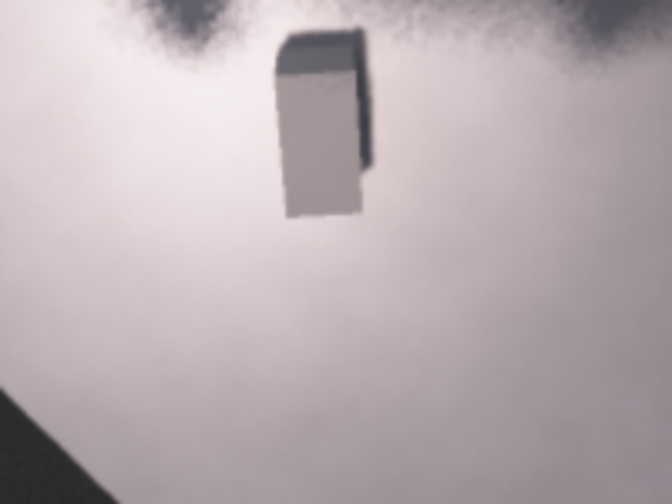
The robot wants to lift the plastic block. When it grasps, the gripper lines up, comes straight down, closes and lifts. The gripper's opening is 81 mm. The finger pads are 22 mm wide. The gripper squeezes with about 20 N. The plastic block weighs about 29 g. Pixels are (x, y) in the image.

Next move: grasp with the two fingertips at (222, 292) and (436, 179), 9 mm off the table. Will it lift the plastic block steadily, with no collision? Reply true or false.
false
